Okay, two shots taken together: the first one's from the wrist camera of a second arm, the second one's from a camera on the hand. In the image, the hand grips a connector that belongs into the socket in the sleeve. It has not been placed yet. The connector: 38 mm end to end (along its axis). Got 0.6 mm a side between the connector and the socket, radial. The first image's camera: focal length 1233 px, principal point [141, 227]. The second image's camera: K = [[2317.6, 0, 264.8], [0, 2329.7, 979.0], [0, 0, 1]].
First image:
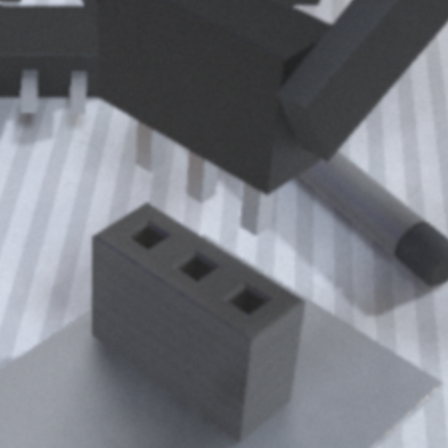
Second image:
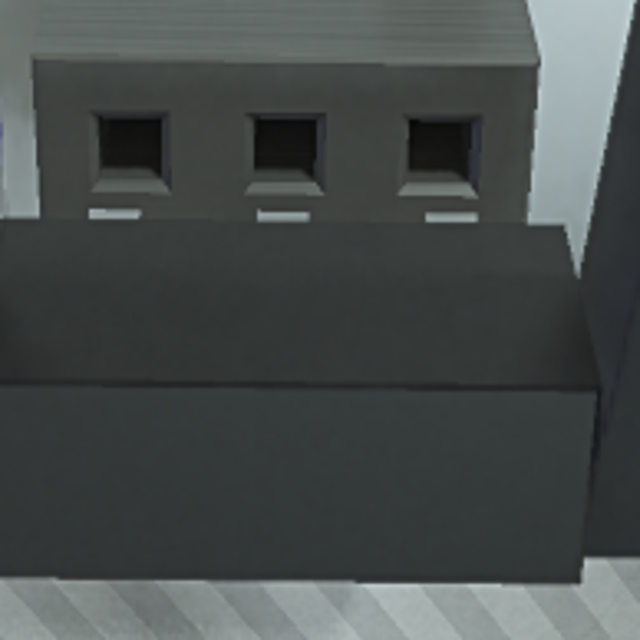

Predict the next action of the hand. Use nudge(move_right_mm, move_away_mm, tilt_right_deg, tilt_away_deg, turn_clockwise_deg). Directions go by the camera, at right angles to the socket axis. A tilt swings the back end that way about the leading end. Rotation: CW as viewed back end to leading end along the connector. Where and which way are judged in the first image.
nudge(0.1, -0.1, 0, 0, 0)
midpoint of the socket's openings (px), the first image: [196, 265]
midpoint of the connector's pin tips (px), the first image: [200, 194]
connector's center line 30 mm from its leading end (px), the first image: [212, 42]
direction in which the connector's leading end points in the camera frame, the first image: [-0.03, 0.77, 0.64]
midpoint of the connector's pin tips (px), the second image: [282, 236]
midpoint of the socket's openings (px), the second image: [284, 154]
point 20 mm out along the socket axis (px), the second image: [283, 257]
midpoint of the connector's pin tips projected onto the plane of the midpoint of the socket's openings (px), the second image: [283, 153]
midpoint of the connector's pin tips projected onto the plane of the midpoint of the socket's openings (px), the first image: [195, 265]
